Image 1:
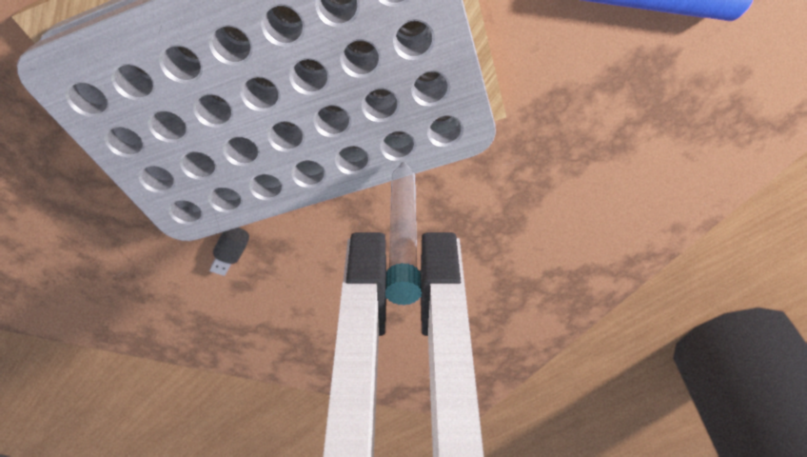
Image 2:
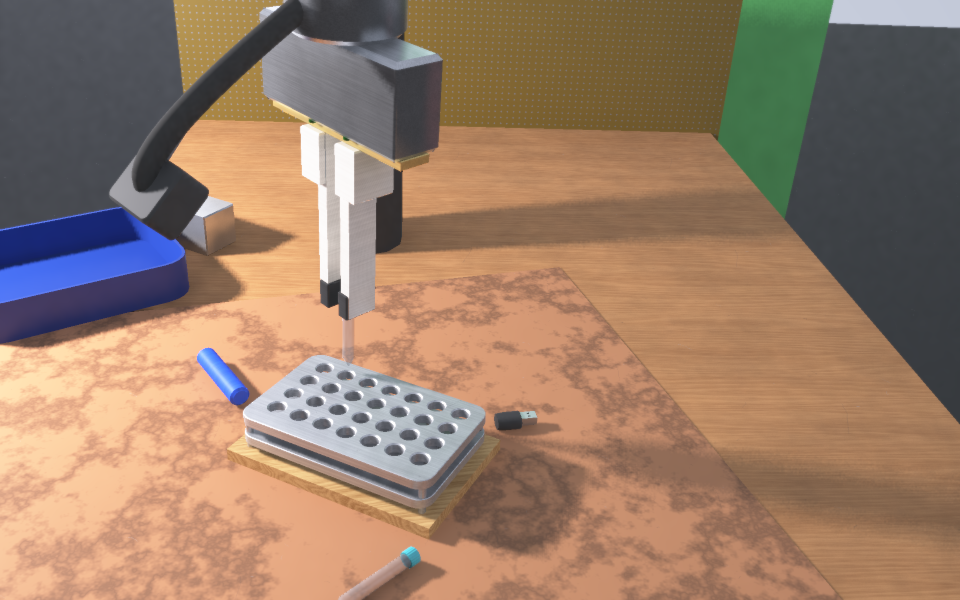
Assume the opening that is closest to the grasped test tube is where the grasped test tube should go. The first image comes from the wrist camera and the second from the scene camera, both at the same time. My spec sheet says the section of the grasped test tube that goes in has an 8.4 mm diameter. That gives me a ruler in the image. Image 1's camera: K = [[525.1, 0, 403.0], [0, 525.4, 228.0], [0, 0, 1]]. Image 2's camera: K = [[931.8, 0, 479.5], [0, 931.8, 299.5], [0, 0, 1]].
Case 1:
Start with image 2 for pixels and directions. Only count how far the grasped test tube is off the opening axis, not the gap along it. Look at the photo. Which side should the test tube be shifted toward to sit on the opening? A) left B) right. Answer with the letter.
A
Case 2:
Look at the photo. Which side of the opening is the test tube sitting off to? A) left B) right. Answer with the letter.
B
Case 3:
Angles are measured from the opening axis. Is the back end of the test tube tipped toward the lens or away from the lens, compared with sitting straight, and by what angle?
Toward the lens, 3°
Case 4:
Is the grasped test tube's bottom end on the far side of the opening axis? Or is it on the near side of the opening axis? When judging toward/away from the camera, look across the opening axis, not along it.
far side
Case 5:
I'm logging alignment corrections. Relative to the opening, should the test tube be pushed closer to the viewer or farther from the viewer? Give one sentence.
It should be pushed closer to the viewer.
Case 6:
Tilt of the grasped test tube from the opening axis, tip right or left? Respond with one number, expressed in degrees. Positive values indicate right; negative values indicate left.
-1
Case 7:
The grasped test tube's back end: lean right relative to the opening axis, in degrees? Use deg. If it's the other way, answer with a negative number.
1
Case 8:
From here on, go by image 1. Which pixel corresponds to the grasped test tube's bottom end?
[403, 164]
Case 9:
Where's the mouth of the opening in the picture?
[398, 146]
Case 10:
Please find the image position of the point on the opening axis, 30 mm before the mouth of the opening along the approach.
[401, 199]
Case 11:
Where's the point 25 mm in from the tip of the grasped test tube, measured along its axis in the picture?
[403, 209]
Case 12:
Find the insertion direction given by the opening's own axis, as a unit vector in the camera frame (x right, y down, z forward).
[-0.05, -0.69, 0.72]
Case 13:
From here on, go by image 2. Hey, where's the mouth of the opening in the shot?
[346, 375]
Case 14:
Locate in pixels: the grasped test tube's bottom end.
[348, 365]
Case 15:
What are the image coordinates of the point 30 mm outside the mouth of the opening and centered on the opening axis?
[345, 338]
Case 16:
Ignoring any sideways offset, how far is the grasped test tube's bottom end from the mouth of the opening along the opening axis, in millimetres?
6 mm
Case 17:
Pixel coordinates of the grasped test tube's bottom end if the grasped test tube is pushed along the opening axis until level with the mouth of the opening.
[348, 372]
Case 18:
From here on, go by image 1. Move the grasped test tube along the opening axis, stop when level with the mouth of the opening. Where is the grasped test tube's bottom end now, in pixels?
[402, 153]
